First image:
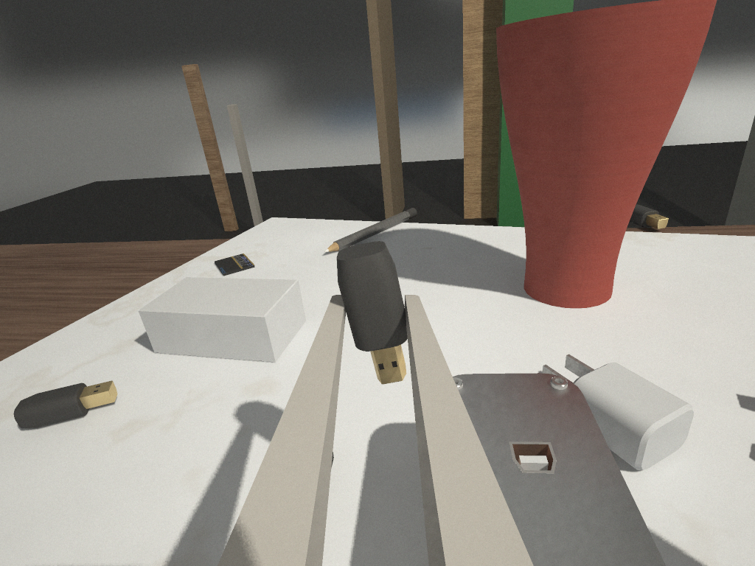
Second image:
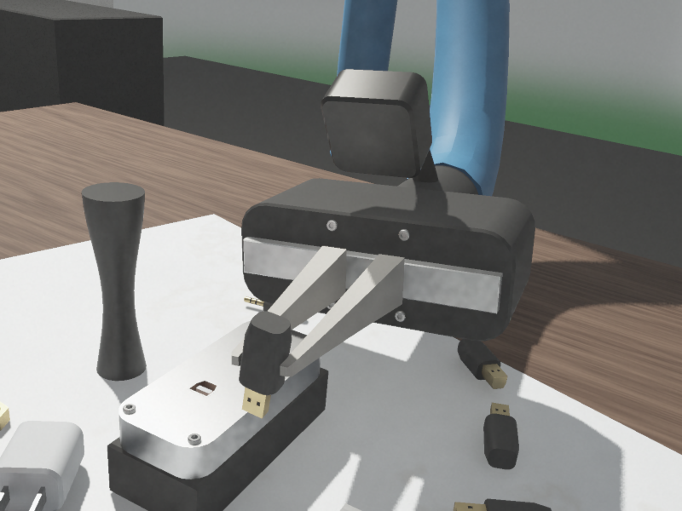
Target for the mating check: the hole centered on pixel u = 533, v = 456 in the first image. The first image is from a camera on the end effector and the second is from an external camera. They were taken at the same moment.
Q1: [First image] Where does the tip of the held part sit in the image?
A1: [392, 375]
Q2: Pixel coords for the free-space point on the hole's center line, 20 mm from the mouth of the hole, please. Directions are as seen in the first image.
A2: [539, 392]
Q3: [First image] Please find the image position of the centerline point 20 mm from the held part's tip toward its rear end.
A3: [376, 310]
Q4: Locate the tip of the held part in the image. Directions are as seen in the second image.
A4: [257, 408]
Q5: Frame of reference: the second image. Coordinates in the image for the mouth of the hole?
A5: [204, 387]
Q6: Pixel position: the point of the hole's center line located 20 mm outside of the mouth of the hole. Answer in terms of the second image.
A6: [204, 343]
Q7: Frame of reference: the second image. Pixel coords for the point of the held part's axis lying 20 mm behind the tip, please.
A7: [264, 362]
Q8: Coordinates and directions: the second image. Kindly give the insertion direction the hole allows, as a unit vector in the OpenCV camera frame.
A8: [-0.09, 0.91, 0.40]
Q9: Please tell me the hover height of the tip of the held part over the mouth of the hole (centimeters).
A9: 1.36 cm
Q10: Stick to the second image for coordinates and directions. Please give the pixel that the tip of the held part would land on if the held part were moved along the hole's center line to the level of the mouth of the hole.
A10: [255, 440]
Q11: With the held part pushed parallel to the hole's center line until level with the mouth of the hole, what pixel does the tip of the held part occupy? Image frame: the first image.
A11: [395, 413]
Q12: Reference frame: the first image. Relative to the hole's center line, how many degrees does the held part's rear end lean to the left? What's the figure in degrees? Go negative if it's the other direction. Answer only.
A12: 8
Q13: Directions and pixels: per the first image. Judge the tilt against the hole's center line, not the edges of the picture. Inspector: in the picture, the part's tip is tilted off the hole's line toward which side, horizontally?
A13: Right
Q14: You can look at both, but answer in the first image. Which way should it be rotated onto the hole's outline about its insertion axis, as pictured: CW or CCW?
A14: CW
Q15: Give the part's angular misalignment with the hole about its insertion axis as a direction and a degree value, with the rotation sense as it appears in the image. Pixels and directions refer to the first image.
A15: anticlockwise 6 deg
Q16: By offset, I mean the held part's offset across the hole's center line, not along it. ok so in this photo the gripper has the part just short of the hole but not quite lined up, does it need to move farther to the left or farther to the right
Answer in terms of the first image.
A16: farther to the right
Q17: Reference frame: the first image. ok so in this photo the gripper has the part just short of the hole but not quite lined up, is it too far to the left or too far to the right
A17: too far to the left
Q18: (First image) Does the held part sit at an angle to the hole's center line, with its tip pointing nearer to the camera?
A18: Yes
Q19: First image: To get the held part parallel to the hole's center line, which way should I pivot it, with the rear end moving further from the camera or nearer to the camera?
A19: Nearer
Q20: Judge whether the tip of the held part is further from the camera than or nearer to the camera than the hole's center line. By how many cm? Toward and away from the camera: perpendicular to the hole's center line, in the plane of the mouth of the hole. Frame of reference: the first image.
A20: Further, 1.29 cm
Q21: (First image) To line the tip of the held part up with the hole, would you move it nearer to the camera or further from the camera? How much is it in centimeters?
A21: Nearer, 1.29 cm
